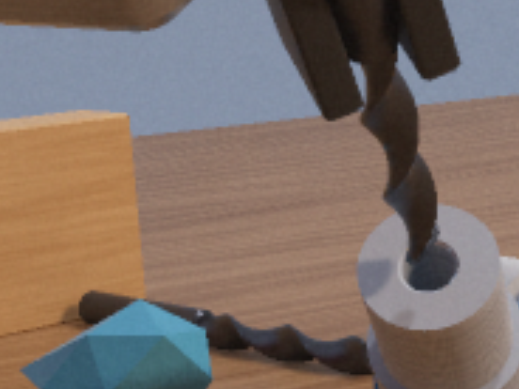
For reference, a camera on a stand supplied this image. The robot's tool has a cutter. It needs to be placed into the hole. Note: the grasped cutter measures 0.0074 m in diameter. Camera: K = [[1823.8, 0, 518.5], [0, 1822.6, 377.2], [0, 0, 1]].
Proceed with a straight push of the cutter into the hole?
Yes. It's lined up and straight, so guide it straight in.
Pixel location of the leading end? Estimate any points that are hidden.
(422, 244)
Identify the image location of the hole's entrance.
(428, 266)
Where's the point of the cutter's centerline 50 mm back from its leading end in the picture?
(365, 28)
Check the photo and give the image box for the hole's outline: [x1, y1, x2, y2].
[401, 242, 455, 290]
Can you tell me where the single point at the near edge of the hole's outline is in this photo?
(434, 289)
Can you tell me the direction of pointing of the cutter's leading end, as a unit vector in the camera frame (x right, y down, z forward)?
[0.08, 0.44, 0.90]
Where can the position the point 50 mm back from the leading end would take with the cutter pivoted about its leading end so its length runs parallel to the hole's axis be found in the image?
(367, 28)
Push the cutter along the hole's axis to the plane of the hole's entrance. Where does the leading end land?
(427, 264)
